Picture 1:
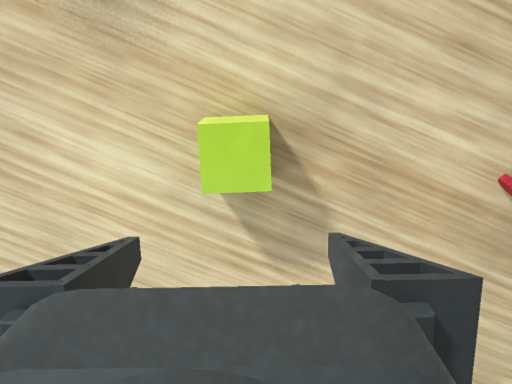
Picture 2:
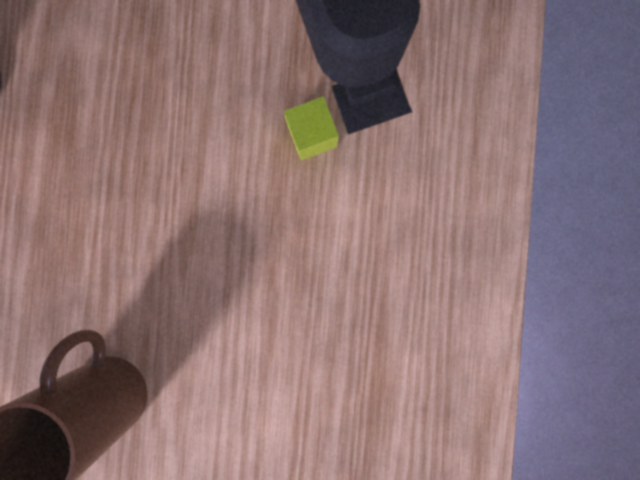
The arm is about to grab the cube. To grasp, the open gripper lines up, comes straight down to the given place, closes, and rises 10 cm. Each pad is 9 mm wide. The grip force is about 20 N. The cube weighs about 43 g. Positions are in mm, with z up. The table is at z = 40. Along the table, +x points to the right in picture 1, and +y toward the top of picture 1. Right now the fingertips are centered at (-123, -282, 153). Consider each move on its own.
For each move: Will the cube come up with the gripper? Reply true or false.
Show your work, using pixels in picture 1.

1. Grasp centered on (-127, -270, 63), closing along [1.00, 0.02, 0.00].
Open fingertips: (173, 165) and (298, 162)
Their height above the table: 23 mm
Way in: clear.
The fingers overlap it by 13 mm from their tips.
Width at the pads: 36 mm
Once gripped, the pads press on it head-on.
Weight: about 43 g
Center of mass: (236, 152), 6 mm horizontally from the middle of where it's gripped
The pads can hold that.
Answer: true

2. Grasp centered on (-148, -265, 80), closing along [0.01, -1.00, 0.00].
Open fingertips: (188, 93) and (195, 226)
Their height above the table: 40 mm
Way in: clear.
Between the pads: nothing. They close 4 mm short of it.
Answer: false

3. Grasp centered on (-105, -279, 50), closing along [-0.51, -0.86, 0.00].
Open fingertips: (245, 224) and (307, 124)
Their height above the table: 10 mm
Way in: clear.
The fingers overlap it by 26 mm from their tips.
They meet a corner or a slope.
That's too steep for friction to hold.
Answer: false
